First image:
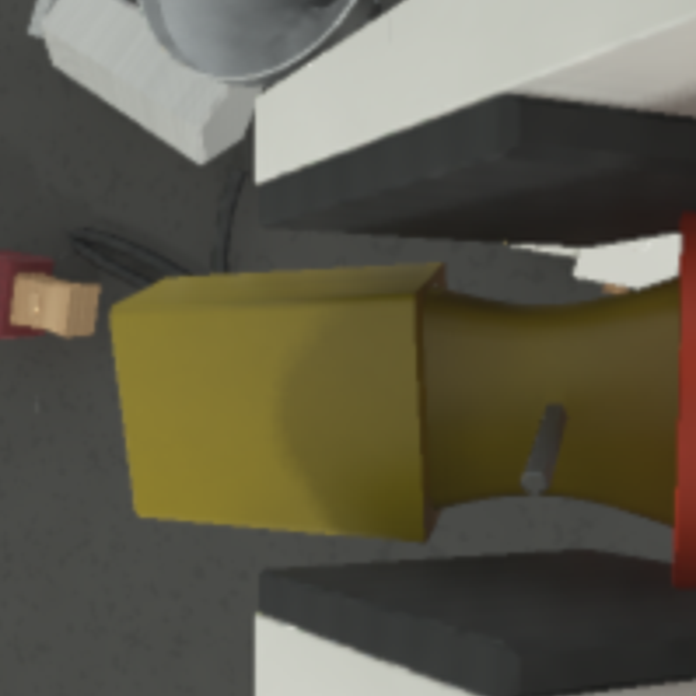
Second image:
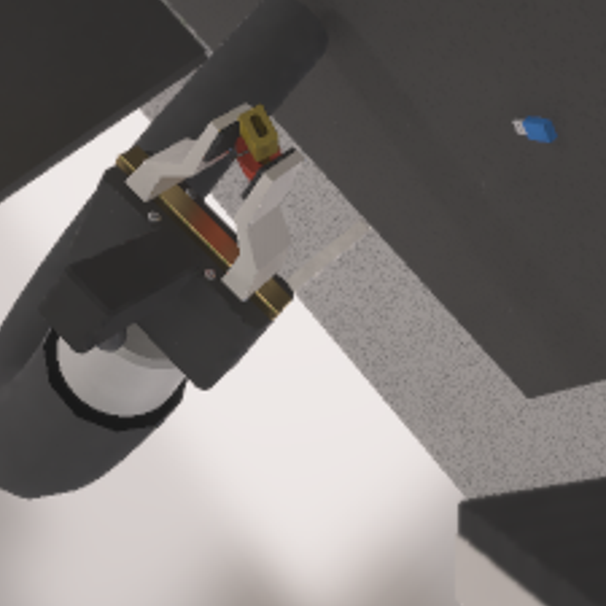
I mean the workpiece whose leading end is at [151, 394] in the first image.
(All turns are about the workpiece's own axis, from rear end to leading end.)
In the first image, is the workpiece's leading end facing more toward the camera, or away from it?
away

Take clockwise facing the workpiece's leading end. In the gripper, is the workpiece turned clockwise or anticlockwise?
clockwise

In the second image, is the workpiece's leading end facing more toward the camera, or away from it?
toward

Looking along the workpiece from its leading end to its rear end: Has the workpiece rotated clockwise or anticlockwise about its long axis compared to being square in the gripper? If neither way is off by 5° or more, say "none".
clockwise

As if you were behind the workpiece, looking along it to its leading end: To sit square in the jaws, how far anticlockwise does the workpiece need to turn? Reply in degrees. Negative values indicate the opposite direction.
-17.6

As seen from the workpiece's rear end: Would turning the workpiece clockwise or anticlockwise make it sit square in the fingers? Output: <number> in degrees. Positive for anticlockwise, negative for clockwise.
-17.6
